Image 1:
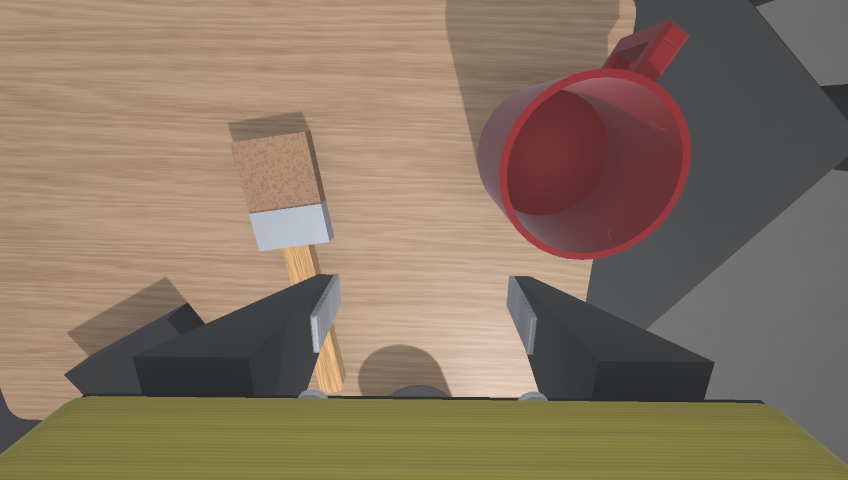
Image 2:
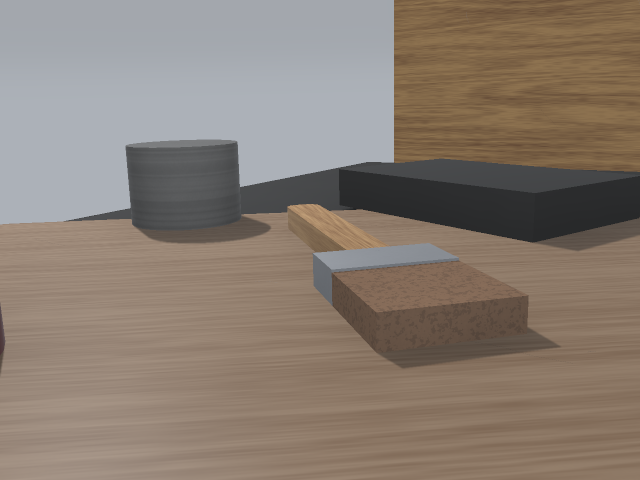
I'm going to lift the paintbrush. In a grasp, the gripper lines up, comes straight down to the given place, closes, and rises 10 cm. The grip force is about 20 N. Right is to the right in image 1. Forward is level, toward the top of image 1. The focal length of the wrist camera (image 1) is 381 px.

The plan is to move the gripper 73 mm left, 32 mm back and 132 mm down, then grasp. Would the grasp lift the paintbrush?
No

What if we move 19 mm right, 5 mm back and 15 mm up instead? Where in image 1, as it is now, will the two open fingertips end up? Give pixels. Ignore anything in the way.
(394, 327) and (581, 328)

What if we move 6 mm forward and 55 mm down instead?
(365, 224) and (483, 226)
